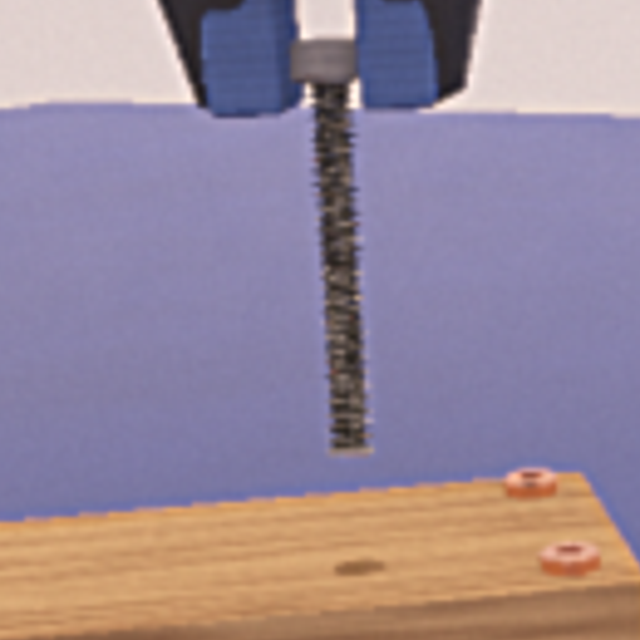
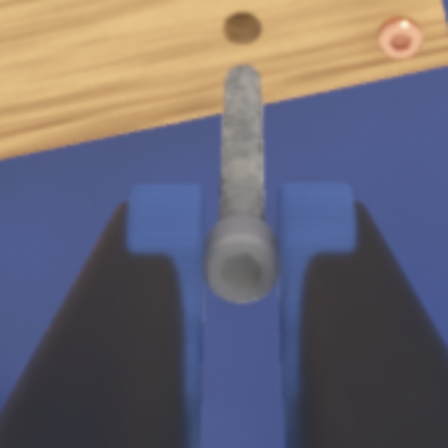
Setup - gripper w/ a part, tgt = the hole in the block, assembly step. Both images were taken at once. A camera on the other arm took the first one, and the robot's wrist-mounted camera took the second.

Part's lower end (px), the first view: (350, 454)
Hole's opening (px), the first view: (359, 567)
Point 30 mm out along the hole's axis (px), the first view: (328, 204)
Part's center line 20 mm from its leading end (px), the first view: (336, 204)
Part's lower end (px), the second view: (243, 80)
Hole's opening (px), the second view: (242, 28)
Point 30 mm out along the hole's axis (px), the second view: (243, 220)
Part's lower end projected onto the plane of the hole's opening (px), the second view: (242, 27)
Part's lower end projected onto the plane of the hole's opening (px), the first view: (360, 566)

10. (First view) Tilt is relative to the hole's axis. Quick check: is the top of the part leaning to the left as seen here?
No.

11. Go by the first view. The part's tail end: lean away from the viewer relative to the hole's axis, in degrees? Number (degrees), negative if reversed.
9.6

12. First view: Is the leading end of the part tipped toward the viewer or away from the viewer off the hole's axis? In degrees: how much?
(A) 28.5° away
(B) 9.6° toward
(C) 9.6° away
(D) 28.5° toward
B

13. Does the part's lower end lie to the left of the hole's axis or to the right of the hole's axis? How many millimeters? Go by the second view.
0 mm
